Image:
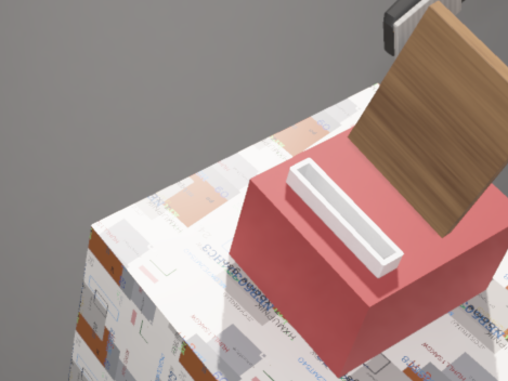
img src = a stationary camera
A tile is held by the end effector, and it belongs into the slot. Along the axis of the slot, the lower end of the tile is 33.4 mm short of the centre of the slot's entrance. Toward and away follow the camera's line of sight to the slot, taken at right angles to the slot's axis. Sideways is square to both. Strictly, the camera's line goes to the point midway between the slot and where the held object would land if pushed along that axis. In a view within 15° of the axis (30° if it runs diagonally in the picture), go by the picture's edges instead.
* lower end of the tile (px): (397, 184)
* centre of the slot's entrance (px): (345, 209)
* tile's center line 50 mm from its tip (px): (472, 80)
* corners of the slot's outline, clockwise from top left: (296, 169), (309, 162), (396, 252), (383, 259)
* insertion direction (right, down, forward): [-0.05, 0.68, 0.73]
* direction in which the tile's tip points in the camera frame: [-0.14, 0.58, 0.80]
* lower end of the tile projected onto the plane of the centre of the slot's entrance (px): (368, 254)

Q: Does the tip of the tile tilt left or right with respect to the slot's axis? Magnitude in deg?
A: left, 8 deg

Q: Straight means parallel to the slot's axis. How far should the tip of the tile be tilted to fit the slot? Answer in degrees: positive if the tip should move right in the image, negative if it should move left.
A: +8°

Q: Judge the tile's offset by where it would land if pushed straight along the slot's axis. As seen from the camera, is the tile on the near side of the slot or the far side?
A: near

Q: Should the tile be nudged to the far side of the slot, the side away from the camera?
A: Yes

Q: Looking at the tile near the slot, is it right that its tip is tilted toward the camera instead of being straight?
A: No

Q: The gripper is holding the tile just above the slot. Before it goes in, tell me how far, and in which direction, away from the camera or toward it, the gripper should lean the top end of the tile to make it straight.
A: 4 degrees, away from the camera

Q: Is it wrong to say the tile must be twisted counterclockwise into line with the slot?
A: Yes

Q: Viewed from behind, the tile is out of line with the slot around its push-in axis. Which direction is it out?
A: Counterclockwise
